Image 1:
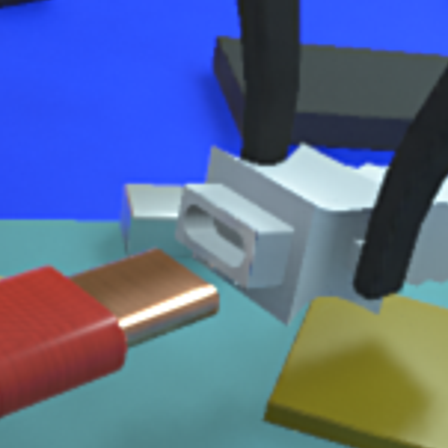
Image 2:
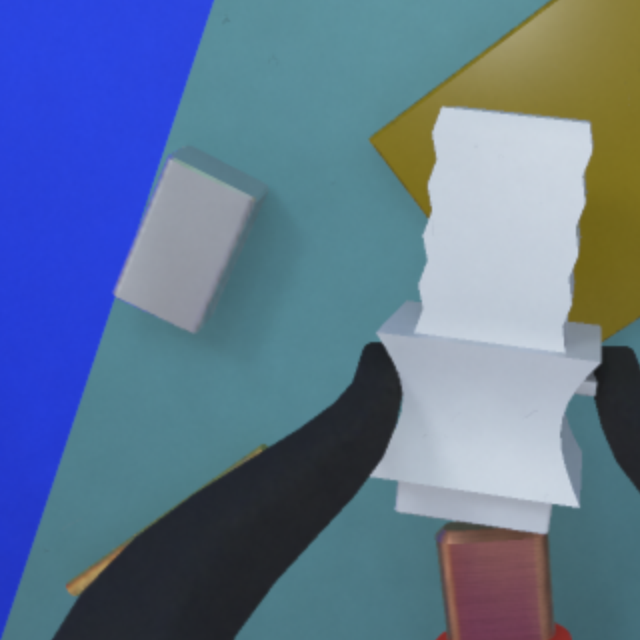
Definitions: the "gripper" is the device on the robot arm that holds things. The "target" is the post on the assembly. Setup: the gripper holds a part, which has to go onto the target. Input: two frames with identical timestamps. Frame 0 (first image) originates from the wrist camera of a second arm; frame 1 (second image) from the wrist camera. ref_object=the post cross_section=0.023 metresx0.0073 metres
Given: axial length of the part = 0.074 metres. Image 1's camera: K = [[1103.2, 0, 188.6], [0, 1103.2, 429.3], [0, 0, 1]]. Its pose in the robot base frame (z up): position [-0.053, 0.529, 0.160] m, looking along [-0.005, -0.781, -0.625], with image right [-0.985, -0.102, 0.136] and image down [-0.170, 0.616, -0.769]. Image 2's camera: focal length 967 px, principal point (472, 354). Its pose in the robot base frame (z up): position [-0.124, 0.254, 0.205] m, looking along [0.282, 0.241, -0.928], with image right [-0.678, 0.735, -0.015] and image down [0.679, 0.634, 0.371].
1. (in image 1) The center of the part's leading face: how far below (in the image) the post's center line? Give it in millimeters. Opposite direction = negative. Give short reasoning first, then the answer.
Leading end at (213, 235), post at (189, 279)
Gap along the axis ≈ 7.9 mm
Pushed straight on, it lands at (186, 244)
Its miss has a component of 34.2 px up in the image
Scale that way ≈ 4.77 px/mm
Offset = 34.2 / 4.77 = 7.2 mm
Answer: -7.2

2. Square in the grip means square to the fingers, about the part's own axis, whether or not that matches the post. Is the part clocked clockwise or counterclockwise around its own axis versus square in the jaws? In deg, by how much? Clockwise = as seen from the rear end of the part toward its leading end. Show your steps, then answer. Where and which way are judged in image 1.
Across its leading end, its midline runs from (208, 263) to (218, 206)
Square in the fingers, that would run from (206, 262) to (220, 207)
So it's rolled about 6° clockwise
Answer: 6 degrees clockwise

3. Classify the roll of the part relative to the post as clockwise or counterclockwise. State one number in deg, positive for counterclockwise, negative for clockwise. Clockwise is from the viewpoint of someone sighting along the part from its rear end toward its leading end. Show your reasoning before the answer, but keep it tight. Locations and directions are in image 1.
Across its leading end, its midline runs from (208, 263) to (218, 206)
Matched to the post, that would run from (206, 262) to (220, 207)
So it's rolled about 6° clockwise
Answer: -6

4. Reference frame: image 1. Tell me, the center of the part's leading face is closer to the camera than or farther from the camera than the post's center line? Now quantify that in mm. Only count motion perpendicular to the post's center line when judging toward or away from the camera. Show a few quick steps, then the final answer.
Image 1: leading end at (213, 235), post at (189, 279)
Image 2: leading end at (474, 509), post at (490, 523)
Let g be the gap along the axis, d the offset away from image 1's camera, and s the offset downward in image 1
s ≈ -7.2 mm
In image 1 it looks 8.0 mm out along the axis: 0.78 g - 0.62 d - 0.01 s = 8.0
In image 2 it looks 3.0 mm out along the axis: 0.85 g + 0.36 d + 0.39 s = 3.0
Solving: g = 8.0 mm, d = -2.7 mm
Answer: 2.7 mm closer

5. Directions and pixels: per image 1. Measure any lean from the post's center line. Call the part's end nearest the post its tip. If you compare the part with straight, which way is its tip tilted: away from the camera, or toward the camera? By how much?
Away from the camera, 4 degrees

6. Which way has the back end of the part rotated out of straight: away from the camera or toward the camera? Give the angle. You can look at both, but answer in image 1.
Toward the camera, 4°
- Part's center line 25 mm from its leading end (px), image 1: (303, 229)
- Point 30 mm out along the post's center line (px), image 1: (285, 245)
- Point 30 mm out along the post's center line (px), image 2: (478, 387)
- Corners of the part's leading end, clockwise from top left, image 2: (407, 485), (551, 506), (547, 535), (394, 512)
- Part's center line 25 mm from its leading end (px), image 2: (488, 385)
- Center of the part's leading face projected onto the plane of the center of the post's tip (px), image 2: (478, 544)
